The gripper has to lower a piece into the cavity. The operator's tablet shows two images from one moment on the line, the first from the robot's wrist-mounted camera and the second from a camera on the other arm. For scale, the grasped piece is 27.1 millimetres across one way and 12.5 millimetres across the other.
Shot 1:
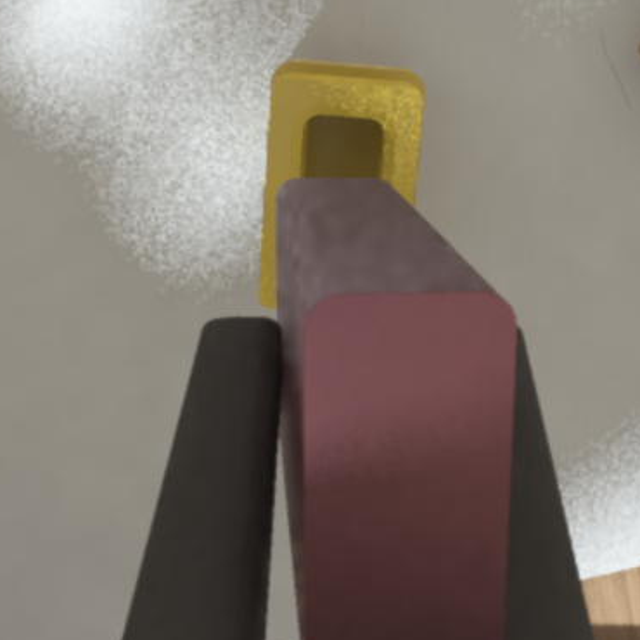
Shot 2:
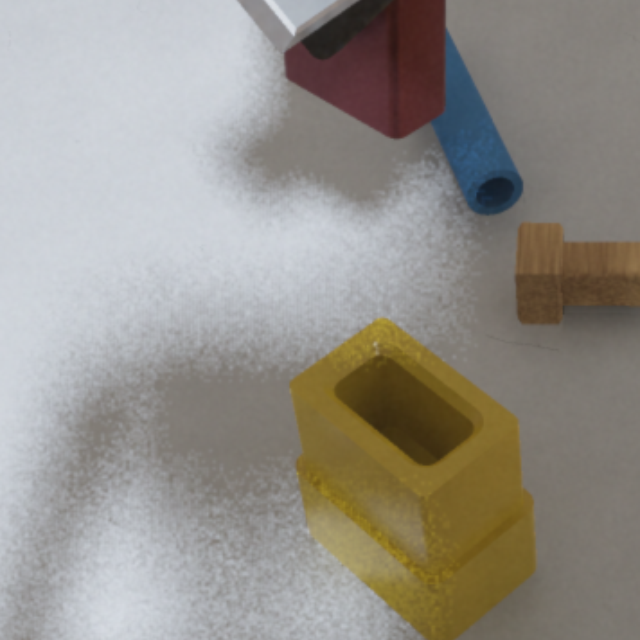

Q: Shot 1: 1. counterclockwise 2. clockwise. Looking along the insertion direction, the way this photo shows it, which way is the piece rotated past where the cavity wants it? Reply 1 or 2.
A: 1

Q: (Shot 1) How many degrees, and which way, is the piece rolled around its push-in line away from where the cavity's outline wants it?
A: 4.2° counterclockwise.

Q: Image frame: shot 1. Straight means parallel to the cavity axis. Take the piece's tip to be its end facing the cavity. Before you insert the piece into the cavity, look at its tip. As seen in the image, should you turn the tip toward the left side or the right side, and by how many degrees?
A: The right side, 6.0 degrees

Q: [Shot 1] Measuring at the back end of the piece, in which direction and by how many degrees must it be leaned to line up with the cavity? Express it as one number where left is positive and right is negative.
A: +6.0°

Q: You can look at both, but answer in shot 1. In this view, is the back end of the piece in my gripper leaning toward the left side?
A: No

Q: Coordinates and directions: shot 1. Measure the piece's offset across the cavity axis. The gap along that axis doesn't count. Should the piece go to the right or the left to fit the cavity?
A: It should go to the left.
